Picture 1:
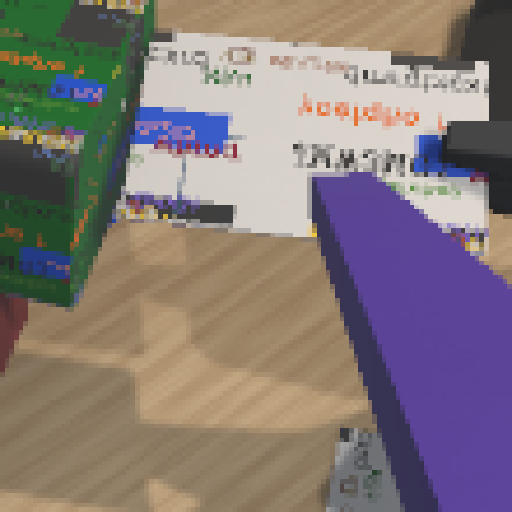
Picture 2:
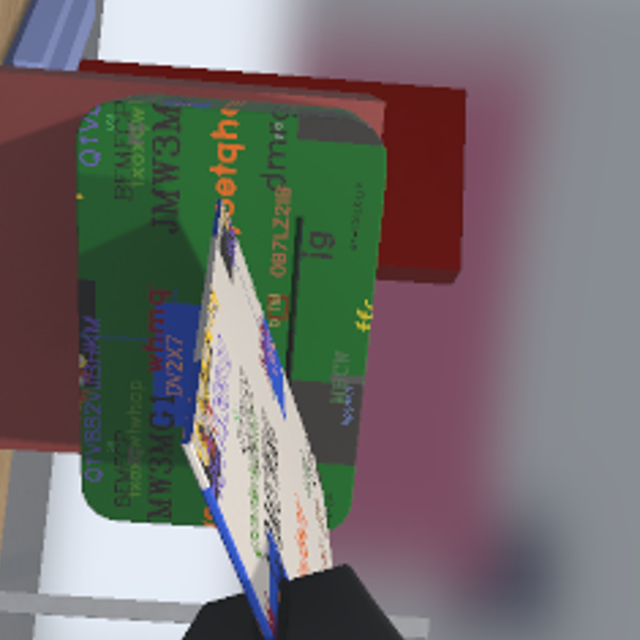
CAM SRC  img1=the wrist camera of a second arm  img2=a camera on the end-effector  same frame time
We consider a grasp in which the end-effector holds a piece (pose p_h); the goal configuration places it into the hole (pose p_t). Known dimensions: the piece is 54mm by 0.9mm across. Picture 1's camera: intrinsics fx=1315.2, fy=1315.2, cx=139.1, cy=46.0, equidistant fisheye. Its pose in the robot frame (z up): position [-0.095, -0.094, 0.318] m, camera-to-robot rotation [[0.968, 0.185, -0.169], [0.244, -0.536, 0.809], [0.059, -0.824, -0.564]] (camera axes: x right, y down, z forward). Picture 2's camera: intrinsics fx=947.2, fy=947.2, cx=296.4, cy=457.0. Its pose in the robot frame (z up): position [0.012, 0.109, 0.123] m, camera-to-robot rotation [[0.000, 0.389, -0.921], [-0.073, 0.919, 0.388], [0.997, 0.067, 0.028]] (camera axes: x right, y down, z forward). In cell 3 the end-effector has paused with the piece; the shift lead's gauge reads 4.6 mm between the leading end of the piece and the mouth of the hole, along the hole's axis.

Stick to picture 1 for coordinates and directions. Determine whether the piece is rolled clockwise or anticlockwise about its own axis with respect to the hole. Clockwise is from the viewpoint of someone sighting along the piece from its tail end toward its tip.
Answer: Anticlockwise

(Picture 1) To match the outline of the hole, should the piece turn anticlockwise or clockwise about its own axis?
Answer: Clockwise

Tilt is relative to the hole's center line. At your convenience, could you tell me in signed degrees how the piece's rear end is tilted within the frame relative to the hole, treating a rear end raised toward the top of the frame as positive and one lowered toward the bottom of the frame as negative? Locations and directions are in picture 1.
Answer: +5.2°

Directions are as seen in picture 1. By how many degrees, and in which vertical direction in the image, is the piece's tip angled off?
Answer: 5.2° down

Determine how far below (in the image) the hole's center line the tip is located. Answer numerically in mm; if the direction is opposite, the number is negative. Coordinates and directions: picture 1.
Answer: 6

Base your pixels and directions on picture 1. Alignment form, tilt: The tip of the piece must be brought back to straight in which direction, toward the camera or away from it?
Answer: The tip must be brought back 2.3° away from the camera.

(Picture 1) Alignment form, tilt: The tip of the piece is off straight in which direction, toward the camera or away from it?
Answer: The tip is off straight by 2.3° toward the camera.

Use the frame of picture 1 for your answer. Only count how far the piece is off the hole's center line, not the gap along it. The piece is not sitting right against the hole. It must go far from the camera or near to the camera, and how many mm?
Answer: Far from the camera, by 2 mm.
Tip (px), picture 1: (136, 119)
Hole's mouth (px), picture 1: (124, 93)
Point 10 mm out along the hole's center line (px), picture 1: (163, 101)
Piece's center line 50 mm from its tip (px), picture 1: (340, 140)
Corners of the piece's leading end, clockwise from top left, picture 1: (151, 33), (151, 35), (119, 213), (119, 211)
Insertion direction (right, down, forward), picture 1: [-0.97, -0.19, 0.17]
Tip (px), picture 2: (272, 348)
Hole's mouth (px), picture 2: (288, 370)
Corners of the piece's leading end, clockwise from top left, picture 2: (220, 207), (225, 206), (318, 469), (313, 471)
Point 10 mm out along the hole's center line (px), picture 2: (288, 387)
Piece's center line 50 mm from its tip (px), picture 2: (279, 493)
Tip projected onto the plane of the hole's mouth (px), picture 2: (273, 340)
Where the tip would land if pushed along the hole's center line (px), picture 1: (118, 116)
